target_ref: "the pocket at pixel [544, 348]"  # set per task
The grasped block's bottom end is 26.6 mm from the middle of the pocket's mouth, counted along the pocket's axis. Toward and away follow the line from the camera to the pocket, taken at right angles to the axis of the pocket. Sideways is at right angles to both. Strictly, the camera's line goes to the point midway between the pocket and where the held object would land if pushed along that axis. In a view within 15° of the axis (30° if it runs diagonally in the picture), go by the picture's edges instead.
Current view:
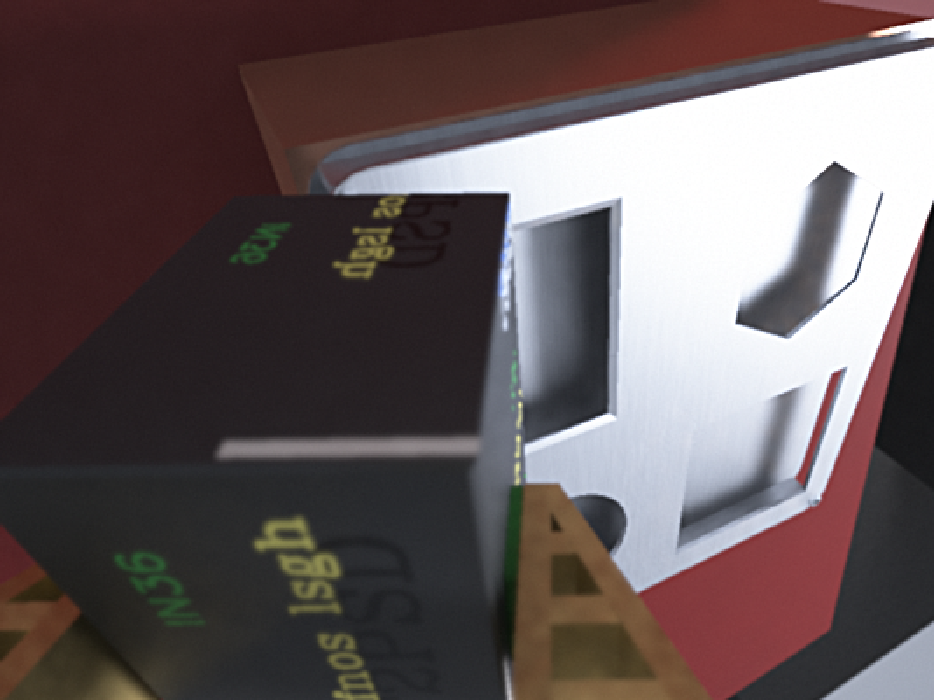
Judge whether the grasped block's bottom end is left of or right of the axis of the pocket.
Left
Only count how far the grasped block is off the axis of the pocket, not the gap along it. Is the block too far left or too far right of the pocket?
left
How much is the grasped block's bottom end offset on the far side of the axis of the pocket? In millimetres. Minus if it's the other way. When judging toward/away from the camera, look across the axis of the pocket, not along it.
-36
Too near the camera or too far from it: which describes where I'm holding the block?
Too near the camera.
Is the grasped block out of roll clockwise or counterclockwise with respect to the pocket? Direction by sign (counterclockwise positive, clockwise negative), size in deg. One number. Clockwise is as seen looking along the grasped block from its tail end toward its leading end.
-3
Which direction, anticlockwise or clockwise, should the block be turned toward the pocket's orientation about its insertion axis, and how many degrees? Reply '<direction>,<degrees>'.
anticlockwise,3
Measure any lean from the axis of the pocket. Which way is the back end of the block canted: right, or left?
It's canted left.
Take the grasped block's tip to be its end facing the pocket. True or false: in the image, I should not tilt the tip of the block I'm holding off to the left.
False
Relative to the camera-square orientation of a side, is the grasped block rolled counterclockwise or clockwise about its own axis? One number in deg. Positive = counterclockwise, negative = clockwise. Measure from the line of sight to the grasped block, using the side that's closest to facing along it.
22
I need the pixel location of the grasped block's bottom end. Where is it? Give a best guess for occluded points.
(409, 372)
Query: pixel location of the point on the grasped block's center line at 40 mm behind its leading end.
(346, 591)
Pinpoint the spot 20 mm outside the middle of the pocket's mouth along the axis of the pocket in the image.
(586, 396)
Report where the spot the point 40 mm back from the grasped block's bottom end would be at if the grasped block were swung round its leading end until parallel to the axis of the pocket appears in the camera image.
(513, 558)
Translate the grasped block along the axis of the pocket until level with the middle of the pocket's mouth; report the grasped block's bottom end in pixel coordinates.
(367, 297)
